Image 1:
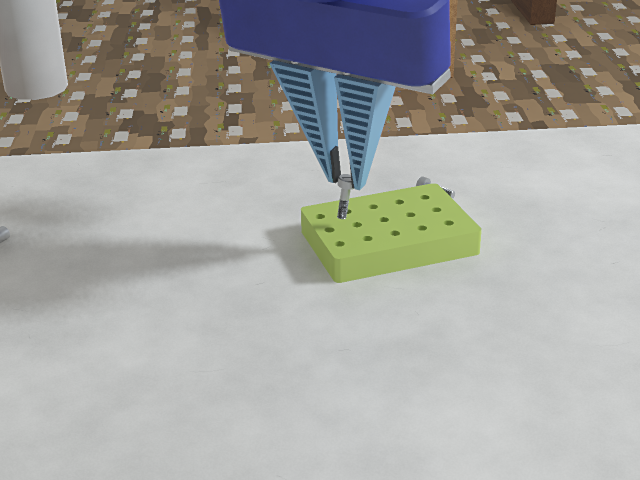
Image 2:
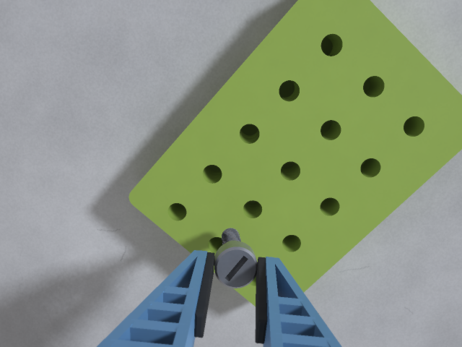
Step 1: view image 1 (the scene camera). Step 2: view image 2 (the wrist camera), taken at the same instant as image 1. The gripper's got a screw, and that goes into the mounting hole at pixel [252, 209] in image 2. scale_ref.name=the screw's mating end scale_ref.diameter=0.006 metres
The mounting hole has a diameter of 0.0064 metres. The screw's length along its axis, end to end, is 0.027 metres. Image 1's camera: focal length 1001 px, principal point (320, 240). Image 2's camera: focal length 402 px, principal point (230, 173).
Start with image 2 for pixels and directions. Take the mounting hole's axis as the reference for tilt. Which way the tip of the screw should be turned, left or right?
It should be turned to the right.

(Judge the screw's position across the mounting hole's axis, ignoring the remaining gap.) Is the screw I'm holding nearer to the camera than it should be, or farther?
It's farther than it should be.

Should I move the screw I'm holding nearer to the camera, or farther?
I should move it nearer.

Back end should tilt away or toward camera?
away

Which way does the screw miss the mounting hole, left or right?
left

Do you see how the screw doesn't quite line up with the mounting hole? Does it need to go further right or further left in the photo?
It needs to go further right.
